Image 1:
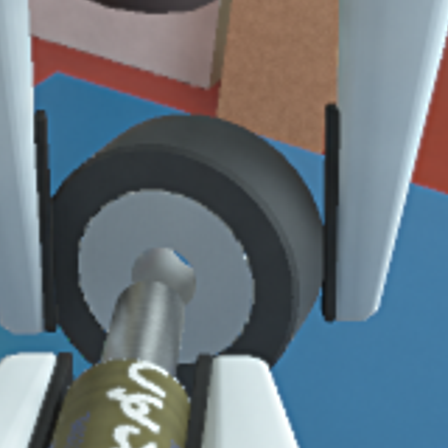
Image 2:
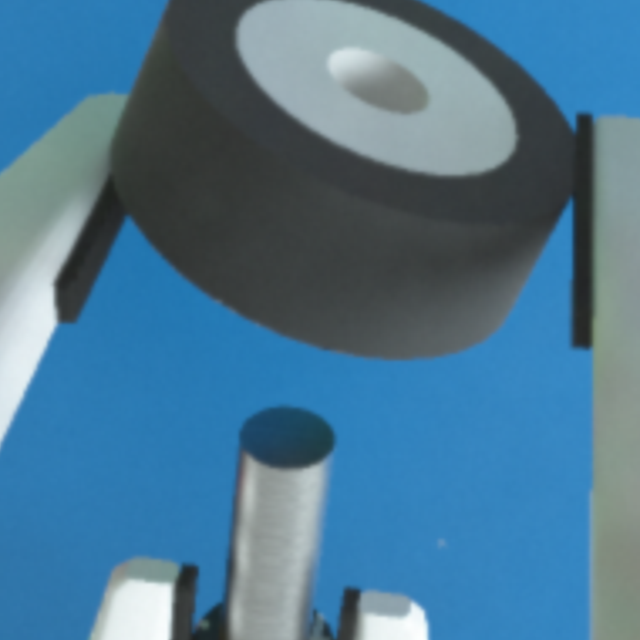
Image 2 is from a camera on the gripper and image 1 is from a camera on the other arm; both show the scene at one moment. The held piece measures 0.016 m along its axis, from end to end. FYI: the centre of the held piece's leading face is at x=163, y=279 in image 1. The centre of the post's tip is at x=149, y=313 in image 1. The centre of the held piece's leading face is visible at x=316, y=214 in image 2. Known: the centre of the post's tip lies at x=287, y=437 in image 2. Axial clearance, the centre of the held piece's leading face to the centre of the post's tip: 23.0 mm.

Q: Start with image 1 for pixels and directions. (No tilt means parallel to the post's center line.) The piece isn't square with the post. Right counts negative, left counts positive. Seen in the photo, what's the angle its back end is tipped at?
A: -16°

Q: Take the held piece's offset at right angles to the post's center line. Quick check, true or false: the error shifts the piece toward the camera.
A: False

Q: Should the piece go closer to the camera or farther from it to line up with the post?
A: Closer
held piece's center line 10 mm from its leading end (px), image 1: x=186, y=254
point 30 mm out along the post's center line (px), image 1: x=168, y=227
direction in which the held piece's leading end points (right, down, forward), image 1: [-0.29, 0.33, -0.90]
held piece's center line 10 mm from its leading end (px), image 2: x=354, y=133
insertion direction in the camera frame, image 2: [-0.14, 0.92, 0.36]
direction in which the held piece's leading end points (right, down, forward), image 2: [-0.41, 0.85, 0.33]
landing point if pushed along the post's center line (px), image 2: x=294, y=401
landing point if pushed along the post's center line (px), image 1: x=149, y=350

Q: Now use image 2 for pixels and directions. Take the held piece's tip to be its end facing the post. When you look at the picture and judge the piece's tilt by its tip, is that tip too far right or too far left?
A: The tip is too far left.

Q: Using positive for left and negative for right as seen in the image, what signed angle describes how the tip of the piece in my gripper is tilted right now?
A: 16°
